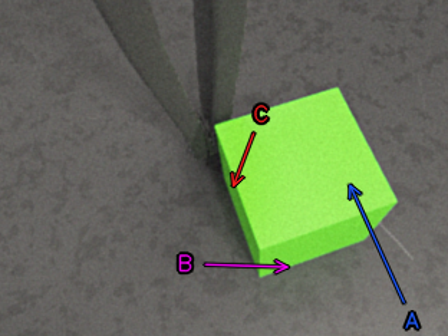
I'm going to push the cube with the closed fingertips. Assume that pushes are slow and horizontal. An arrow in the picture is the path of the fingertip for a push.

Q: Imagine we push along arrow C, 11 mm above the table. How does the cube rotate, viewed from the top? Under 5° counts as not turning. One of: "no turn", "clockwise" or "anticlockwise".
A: anticlockwise
